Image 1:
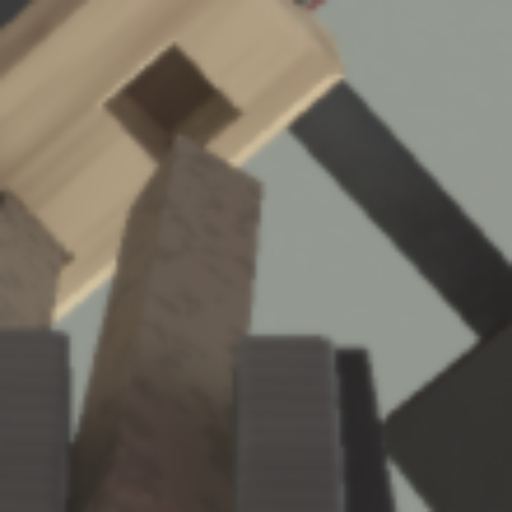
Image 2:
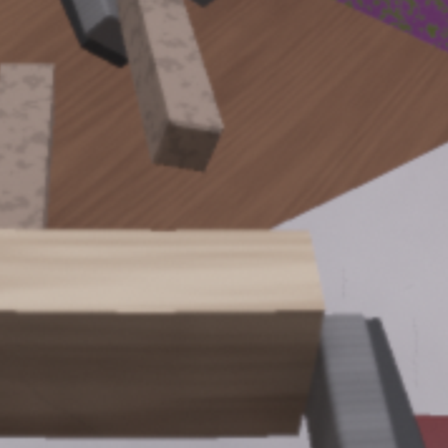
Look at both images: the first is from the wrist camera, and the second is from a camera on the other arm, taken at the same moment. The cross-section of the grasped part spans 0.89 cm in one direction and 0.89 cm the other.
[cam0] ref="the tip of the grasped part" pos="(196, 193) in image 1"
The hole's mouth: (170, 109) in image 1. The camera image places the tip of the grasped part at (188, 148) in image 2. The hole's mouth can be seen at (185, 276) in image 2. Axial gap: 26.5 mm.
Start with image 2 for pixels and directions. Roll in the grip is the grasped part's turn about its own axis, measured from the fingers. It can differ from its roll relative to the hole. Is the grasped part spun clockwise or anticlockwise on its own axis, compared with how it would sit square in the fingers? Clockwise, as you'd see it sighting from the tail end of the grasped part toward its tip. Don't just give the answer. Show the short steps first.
Across its tip, its midline runs from (164, 144) to (211, 152)
Square in the fingers, that would run from (171, 135) to (204, 161)
So it's rolled about 29° clockwise
Final answer: clockwise
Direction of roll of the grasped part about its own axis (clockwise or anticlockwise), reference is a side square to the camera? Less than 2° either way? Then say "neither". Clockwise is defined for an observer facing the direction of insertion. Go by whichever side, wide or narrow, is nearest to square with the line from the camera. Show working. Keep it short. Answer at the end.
Across its tip, its midline runs from (164, 144) to (211, 152)
Square to the camera, that would run from (163, 154) to (212, 141)
So it's rolled about 31° anticlockwise
Final answer: anticlockwise
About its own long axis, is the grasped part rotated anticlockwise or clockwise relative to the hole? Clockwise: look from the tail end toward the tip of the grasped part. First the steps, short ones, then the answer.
Across its tip, its midline runs from (164, 144) to (211, 152)
Matched to the hole, that would run from (163, 150) to (212, 146)
So it's rolled about 16° anticlockwise
Final answer: anticlockwise
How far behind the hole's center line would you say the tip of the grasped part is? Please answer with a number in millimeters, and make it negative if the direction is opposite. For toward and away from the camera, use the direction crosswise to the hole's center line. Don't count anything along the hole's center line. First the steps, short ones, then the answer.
Image 2: tip at (188, 148), hole at (185, 276)
Image 1: tip at (196, 193), hole at (170, 109)
Let g be the gap along the axis, d the offset away from image 2's camera, and s the offset to the right in image 2
s ≈ 2.0 mm
In image 2 it looks 19.7 mm out along the axis: 0.7 g - 0.71 d + 0.01 s = 19.7
In image 1 it looks 2.4 mm across the axis (right is positive): -0.59 d + 0.81 s = 2.4
Solving: g = 26.8 mm, d = -1.3 mm
Final answer: -1.3
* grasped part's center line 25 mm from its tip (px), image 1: (175, 318)
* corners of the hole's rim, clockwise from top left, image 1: (100, 106), (173, 42), (239, 112), (167, 174)
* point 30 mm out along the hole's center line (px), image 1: (169, 207)
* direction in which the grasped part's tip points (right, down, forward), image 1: [0.06, -0.22, 0.97]
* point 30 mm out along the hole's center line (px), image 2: (174, 142)
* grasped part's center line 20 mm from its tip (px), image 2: (168, 75)
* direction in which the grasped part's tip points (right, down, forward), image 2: [0.10, 0.52, -0.85]
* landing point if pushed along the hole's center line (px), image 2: (199, 268)
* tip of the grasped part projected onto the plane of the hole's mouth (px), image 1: (193, 108)
